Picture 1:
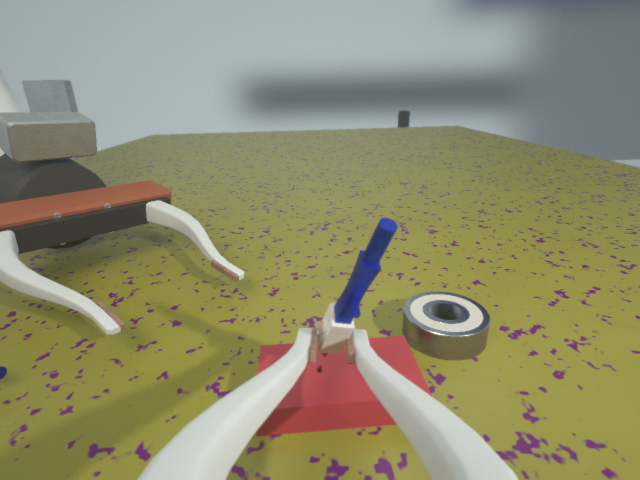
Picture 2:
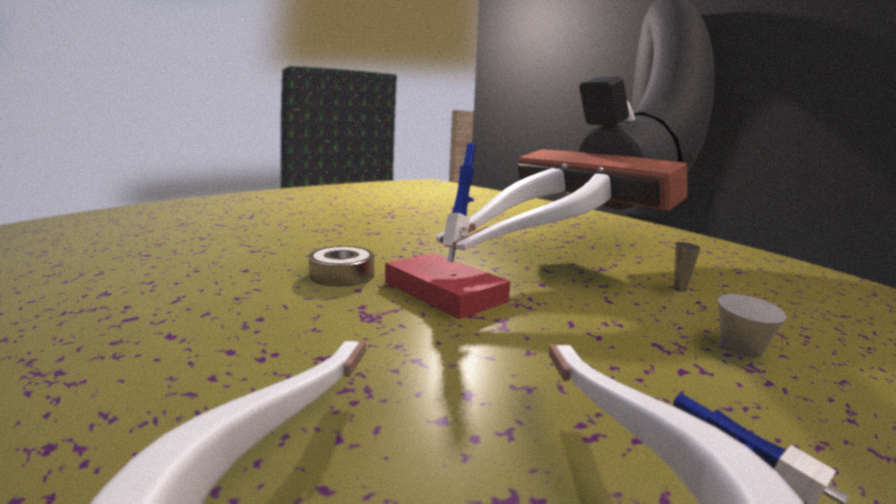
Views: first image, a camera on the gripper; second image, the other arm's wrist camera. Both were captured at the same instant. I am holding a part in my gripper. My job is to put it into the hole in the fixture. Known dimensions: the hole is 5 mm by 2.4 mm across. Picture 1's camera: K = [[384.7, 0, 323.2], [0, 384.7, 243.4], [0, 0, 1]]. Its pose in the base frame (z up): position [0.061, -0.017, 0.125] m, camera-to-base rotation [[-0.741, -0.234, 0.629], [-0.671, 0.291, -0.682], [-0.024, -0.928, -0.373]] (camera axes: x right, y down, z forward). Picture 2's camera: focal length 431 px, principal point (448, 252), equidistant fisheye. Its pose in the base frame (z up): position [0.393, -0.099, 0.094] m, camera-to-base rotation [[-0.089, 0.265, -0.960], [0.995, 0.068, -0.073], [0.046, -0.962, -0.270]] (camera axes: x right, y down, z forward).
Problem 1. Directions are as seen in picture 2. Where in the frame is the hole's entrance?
(453, 275)
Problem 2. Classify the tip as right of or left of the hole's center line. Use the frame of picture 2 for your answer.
Left
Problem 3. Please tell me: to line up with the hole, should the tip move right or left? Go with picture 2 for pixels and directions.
Right
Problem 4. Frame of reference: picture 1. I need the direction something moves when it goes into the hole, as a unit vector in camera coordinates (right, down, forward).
[0.02, 0.93, 0.37]
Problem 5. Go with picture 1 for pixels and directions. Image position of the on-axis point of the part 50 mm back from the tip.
(360, 278)
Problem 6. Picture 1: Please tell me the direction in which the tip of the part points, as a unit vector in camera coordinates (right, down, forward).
[-0.25, 0.69, 0.68]
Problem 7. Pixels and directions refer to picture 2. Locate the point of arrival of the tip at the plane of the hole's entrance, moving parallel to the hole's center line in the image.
(450, 274)
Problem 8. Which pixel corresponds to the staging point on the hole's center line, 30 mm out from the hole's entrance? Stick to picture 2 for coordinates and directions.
(456, 225)
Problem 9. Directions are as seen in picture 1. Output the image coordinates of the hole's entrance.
(319, 368)
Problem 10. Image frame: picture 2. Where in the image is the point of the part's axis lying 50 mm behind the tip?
(465, 181)
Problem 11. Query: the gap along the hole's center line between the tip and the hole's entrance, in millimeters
8 mm
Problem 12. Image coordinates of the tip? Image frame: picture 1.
(323, 352)
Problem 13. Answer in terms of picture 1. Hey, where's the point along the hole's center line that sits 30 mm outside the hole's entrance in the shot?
(317, 308)
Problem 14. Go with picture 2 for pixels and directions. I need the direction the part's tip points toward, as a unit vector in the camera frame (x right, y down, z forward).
[-0.17, 0.97, -0.19]
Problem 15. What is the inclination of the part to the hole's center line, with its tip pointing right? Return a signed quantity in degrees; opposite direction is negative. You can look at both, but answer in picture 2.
-6.9
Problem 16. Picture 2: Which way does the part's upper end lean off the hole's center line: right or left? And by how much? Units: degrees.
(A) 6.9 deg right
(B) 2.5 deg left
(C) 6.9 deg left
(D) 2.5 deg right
A
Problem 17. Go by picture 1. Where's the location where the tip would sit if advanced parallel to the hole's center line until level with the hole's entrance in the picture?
(323, 367)
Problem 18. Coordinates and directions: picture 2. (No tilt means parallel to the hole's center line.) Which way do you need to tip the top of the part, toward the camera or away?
toward
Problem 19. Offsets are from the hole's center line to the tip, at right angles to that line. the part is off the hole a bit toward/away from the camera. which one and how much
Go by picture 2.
away, 1 mm
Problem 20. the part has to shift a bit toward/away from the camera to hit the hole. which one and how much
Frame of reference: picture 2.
toward, 1 mm
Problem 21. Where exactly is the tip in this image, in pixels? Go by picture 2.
(450, 261)
